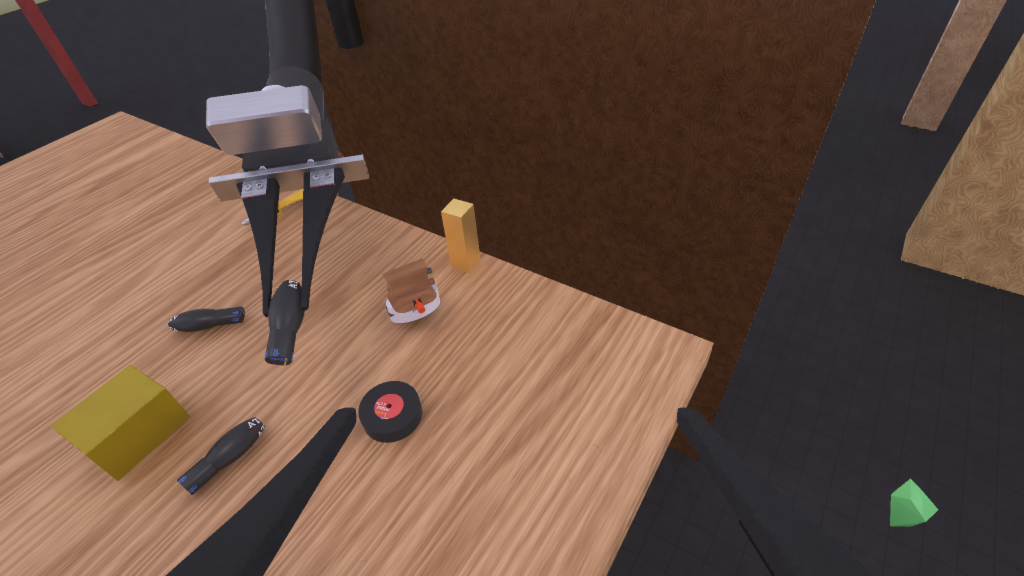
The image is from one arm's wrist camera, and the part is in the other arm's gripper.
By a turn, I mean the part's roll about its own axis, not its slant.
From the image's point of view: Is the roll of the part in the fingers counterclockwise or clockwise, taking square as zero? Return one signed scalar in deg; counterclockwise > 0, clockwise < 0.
-24
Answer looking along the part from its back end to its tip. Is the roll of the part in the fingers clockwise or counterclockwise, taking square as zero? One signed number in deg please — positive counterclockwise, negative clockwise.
+24
